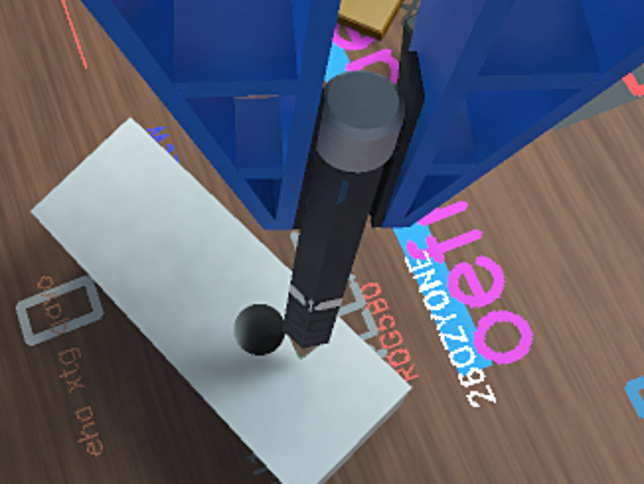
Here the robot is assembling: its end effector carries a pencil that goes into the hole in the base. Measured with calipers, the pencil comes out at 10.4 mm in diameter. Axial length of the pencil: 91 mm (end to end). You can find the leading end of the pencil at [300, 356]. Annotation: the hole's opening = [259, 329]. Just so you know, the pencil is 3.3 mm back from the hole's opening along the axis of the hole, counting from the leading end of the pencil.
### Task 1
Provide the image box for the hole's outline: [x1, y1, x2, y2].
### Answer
[233, 304, 285, 355]
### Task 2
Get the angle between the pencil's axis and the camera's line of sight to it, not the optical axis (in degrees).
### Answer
20.1°
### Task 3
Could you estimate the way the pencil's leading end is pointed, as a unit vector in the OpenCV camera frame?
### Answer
[0.03, 0.49, 0.87]
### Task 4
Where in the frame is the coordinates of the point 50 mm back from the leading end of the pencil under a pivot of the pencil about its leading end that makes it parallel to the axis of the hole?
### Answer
[283, 312]
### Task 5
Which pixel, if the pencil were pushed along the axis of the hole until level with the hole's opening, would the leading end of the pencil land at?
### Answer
[301, 358]
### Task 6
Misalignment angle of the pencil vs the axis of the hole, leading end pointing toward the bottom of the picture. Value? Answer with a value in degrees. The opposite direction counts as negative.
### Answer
11.5
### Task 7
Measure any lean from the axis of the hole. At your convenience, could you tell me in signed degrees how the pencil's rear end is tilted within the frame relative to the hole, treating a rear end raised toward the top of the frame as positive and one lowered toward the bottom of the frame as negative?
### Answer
+11.5°
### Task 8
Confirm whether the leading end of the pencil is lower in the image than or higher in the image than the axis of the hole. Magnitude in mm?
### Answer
Lower, 6.5 mm
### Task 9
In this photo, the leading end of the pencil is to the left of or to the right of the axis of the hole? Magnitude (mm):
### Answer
Right, 8.8 mm
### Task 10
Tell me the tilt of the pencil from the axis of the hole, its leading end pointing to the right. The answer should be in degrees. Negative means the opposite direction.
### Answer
-8.1
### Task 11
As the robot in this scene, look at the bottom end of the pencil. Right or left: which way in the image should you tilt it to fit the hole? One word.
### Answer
right
